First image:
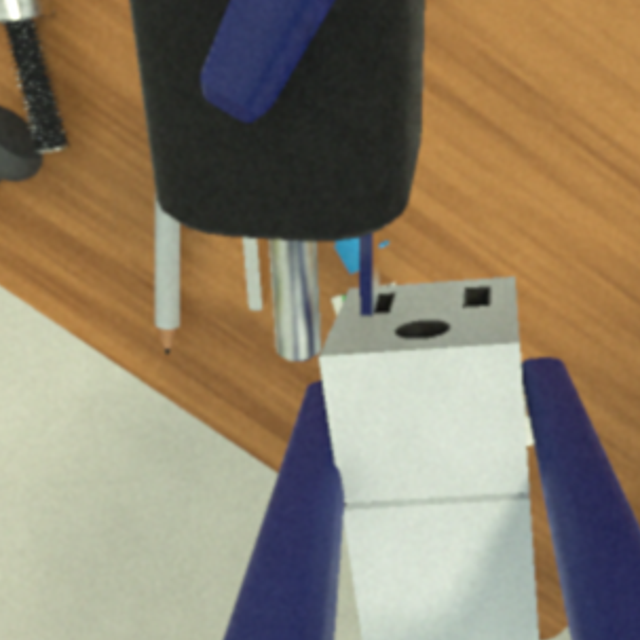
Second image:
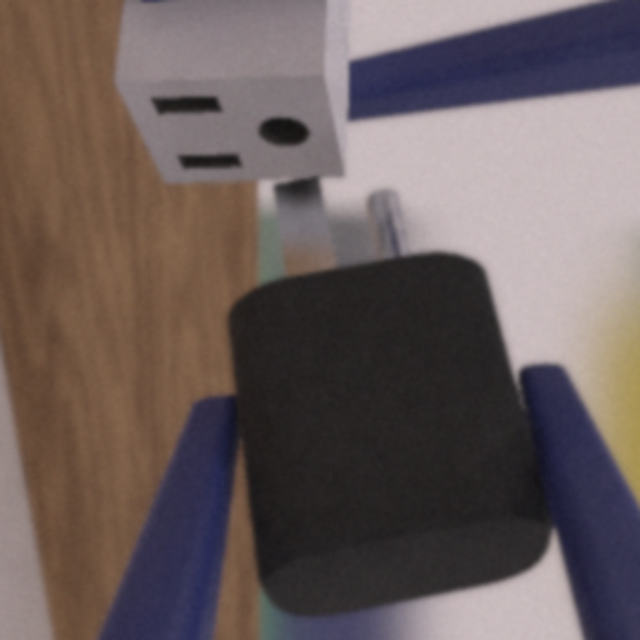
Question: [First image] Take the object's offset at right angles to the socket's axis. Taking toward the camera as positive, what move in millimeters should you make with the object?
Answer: -9.7 mm
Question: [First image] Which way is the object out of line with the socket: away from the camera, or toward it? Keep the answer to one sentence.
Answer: It is out of line toward the camera.
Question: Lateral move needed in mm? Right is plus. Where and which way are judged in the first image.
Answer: 14.0 mm
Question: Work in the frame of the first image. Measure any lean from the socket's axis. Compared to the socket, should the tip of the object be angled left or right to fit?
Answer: Right.
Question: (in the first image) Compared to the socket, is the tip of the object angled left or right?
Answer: Left.
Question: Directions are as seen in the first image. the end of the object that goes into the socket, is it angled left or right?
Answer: left
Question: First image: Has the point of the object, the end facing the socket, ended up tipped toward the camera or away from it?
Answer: Away from it
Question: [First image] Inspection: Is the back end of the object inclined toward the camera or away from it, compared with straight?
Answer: The back end is inclined 12° toward the camera.
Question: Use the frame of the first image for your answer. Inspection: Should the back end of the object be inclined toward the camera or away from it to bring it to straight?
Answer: The back end should be inclined 12° away from the camera.
